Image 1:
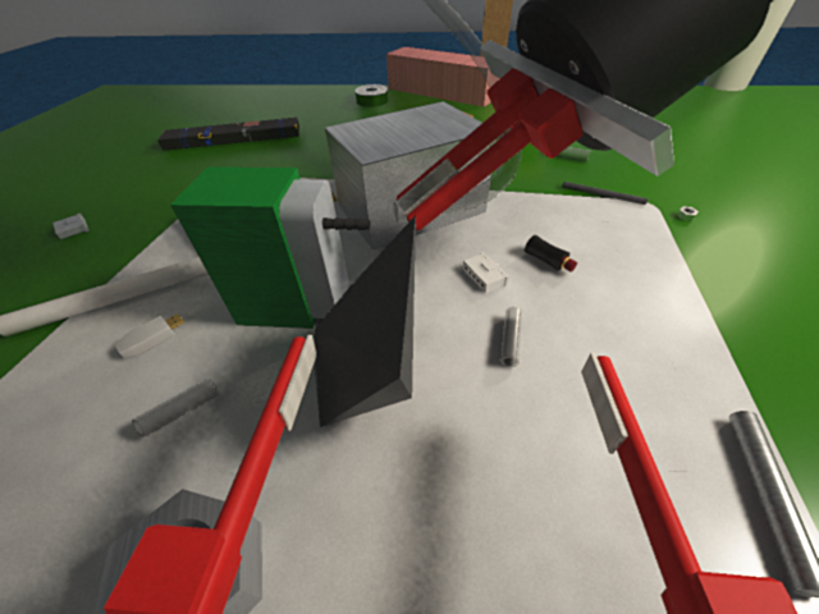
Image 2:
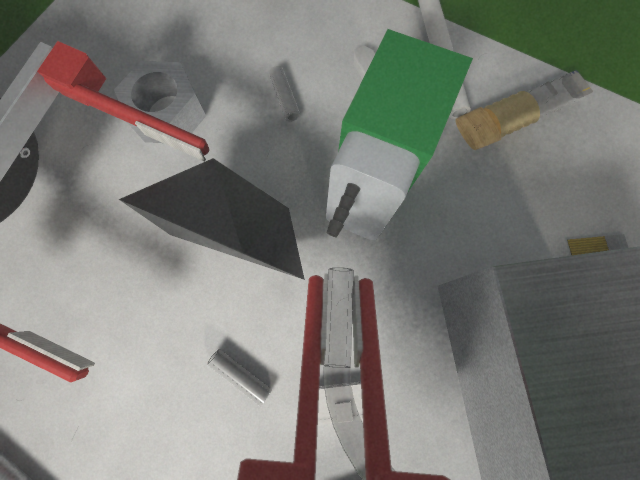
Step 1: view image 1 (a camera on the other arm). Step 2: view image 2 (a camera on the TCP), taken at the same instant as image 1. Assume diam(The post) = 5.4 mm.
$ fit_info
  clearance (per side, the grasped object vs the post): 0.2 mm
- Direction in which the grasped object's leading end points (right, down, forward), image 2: [0.07, -0.97, 0.24]
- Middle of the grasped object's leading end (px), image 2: [341, 269]

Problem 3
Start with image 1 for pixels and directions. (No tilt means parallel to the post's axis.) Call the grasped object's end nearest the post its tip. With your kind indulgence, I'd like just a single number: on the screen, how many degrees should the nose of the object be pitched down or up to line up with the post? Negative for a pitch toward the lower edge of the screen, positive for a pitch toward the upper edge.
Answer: +11°

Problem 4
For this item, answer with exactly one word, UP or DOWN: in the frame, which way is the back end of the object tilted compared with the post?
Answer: UP
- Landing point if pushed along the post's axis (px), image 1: [372, 212]

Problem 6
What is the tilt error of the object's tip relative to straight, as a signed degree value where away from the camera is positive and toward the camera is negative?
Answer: -18°

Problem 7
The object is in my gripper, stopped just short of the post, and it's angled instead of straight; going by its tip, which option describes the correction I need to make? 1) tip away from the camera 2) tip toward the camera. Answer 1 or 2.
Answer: 1
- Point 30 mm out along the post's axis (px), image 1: [439, 225]
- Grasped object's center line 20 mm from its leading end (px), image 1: [438, 204]
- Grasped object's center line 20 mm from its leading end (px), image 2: [338, 328]
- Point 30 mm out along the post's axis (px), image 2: [296, 311]
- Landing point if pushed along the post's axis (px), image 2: [352, 242]

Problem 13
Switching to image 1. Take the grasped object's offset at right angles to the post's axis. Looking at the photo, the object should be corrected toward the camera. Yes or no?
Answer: Yes
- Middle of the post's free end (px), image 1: [369, 224]
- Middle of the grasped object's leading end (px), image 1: [395, 212]
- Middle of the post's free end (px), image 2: [331, 234]

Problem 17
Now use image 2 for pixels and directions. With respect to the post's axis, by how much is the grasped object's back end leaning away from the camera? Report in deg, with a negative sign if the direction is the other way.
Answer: 0
